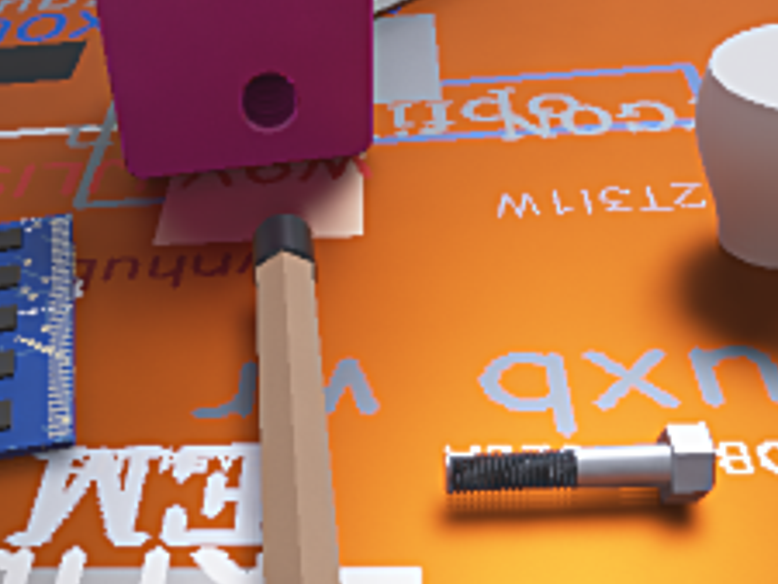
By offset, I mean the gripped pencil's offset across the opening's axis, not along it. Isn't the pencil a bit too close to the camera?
No

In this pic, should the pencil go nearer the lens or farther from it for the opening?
Nearer
